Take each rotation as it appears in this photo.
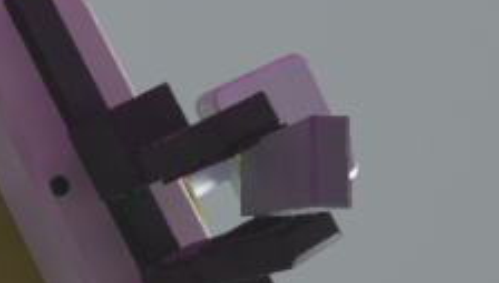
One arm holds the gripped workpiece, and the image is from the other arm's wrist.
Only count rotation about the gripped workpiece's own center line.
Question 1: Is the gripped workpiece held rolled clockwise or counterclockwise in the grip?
Clockwise

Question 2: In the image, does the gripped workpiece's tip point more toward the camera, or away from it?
Toward
